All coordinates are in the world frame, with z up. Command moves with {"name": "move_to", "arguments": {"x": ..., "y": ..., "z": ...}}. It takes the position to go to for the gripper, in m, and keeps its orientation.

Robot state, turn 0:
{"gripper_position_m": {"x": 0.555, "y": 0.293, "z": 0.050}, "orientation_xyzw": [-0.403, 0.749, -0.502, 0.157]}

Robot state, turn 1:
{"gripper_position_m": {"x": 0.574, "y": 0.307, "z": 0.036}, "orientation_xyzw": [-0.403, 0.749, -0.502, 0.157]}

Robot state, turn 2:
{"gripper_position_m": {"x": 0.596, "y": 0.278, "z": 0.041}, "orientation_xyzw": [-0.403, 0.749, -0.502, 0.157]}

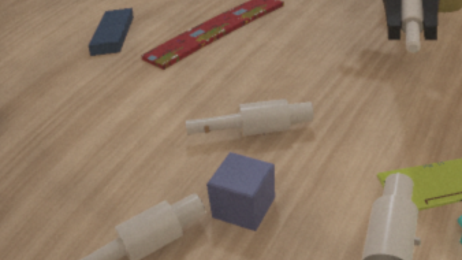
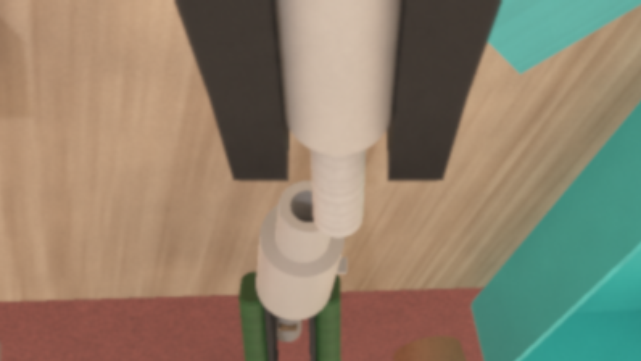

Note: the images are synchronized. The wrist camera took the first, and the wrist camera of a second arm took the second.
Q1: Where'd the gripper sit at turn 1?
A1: {"x": 0.574, "y": 0.307, "z": 0.036}
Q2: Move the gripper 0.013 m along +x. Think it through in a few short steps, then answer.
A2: Now at {"x": 0.596, "y": 0.278, "z": 0.041}
Move by {"x": 0.013, "y": 0.000, "z": 0.000}
x: 0.596 + 0.013 = 0.609
y: 0.278 + 0.000 = 0.278
z: 0.041 + 0.000 = 0.041
So: {"name": "move_to", "arguments": {"x": 0.609, "y": 0.278, "z": 0.041}}
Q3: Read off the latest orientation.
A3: [-0.403, 0.749, -0.502, 0.157]
